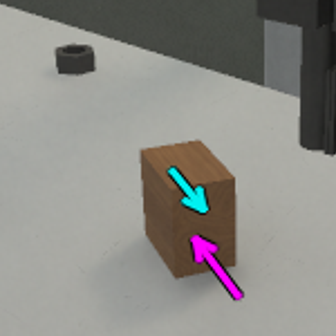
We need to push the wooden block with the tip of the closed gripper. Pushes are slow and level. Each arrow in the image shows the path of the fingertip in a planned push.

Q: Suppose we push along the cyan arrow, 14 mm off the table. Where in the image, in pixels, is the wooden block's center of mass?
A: (188, 207)

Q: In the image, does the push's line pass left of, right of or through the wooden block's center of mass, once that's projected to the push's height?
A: Right of it

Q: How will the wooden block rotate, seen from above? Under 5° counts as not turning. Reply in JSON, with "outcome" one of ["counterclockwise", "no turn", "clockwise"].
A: {"outcome": "clockwise"}
